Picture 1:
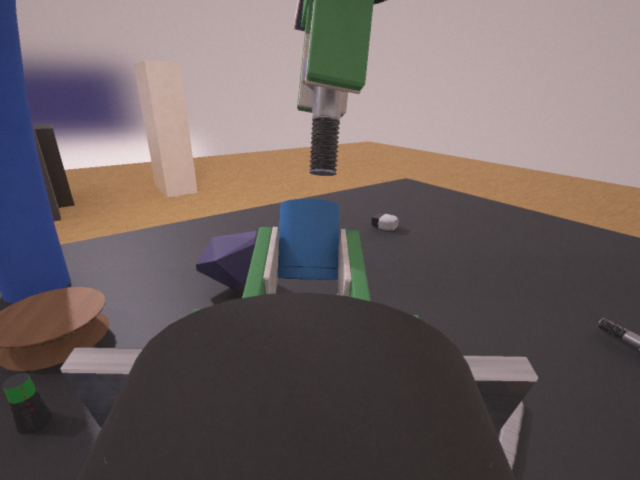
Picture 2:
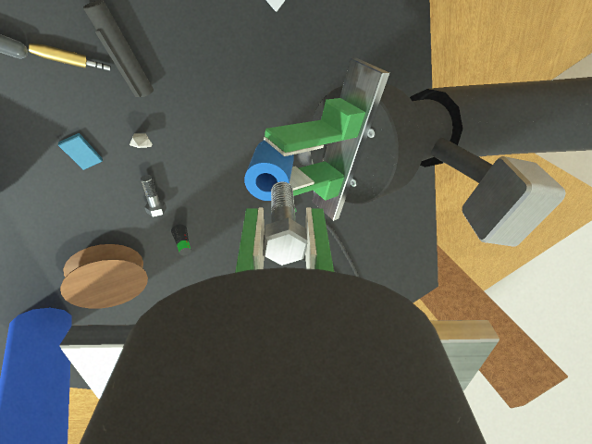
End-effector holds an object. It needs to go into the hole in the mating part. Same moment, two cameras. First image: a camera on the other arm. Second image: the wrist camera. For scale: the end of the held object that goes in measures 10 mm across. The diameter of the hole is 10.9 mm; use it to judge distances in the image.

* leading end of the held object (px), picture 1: (322, 173)
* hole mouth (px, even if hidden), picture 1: (310, 205)
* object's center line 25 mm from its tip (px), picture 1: (327, 101)
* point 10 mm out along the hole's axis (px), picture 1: (310, 179)
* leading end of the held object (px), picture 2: (282, 190)
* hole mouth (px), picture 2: (266, 182)
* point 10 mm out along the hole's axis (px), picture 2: (263, 194)
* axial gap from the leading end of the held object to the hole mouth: 9.7 mm
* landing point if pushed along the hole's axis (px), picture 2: (284, 178)
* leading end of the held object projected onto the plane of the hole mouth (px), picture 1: (322, 201)
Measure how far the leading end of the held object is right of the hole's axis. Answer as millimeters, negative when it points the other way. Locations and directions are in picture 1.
+4.3
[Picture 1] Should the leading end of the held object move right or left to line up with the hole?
left
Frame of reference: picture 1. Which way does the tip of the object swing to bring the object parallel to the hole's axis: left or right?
right
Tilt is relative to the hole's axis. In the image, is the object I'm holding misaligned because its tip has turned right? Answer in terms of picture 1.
No
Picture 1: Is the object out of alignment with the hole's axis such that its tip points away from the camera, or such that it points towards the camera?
away
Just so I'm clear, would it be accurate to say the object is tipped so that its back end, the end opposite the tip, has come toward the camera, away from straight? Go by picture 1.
Yes
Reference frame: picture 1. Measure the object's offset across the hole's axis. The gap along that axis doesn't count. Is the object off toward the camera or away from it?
toward
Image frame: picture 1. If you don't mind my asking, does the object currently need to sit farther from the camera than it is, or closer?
farther
